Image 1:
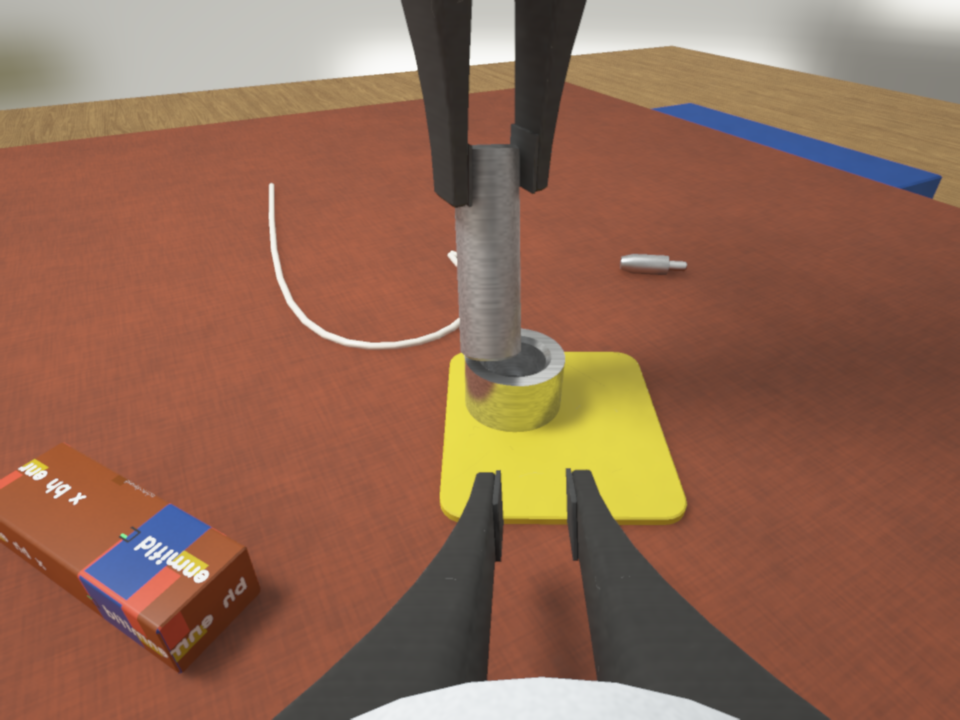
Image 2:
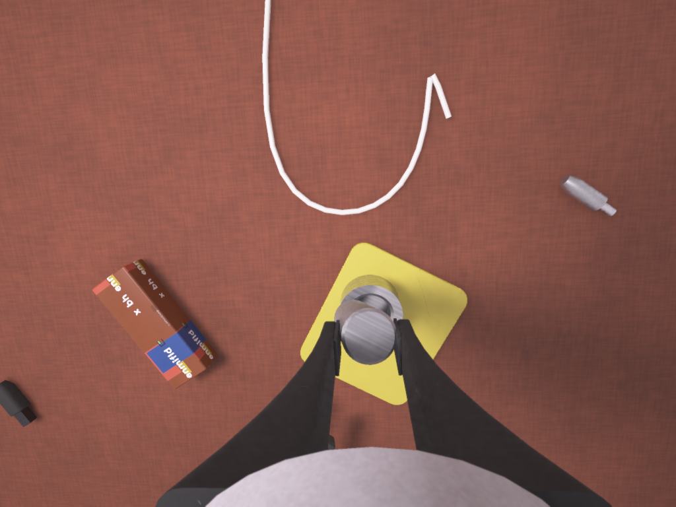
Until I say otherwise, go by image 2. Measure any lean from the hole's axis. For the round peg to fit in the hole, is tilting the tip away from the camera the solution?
No
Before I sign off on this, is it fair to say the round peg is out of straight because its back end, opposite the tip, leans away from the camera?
No
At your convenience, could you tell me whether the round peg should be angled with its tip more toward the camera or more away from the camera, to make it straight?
Toward
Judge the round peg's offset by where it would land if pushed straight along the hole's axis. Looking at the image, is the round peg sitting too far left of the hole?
Yes
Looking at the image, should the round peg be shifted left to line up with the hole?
No
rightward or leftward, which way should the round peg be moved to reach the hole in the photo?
rightward
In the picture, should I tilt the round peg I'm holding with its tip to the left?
No
